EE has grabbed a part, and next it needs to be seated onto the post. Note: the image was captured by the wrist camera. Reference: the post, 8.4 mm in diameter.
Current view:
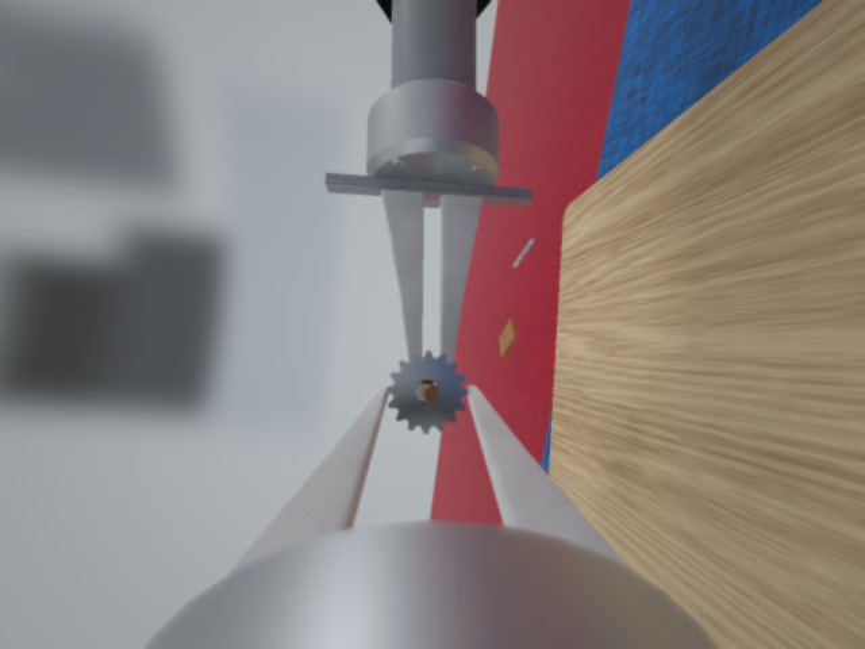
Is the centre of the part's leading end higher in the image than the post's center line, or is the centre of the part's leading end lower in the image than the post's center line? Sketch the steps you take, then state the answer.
Leading end at (427, 392), post at (434, 395)
Gap along the axis ≈ 10.5 mm
Pushed straight on, it lands at (424, 391)
Its miss has a component of 3.8 px toward the top of the picture
Scale that way ≈ 2.38 px/mm
Offset = 3.8 / 2.38 = 1.6 mm
So: Higher
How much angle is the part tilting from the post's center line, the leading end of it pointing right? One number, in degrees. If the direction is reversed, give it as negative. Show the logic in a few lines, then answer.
Leading end at (427, 392)
10 mm back along its center line: (427, 391)
If it were straight, that would be at (430, 393)
The difference has a component of 3.4 px left
At about 2.68 px/mm, that's 3.4 / 2.68 = 1.3 mm
Its back end leans asin(1.3 / 10) = 7° that way, so its leading end points right
So: 7
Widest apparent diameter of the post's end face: 20 px
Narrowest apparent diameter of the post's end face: 19 px
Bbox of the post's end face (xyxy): [424, 385, 443, 405]
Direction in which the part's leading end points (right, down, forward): [-0.01, 0.23, 0.97]
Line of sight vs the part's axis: 2°
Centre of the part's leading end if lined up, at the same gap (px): (437, 396)
